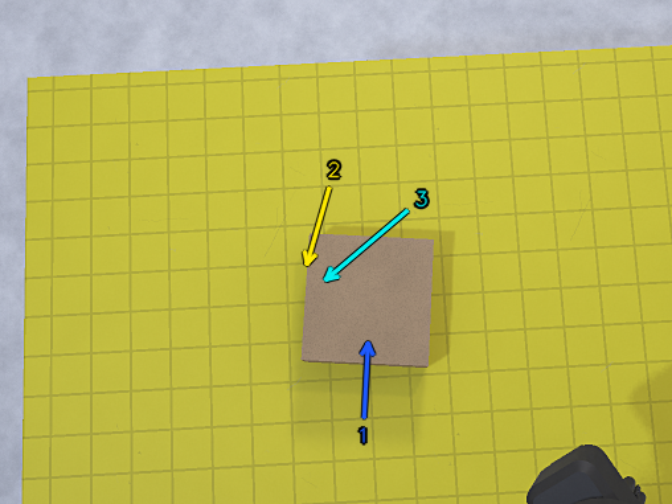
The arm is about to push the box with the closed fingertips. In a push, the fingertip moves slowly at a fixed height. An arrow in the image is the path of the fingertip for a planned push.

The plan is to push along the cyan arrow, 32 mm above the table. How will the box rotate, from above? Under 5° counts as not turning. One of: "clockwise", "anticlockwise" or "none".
anticlockwise
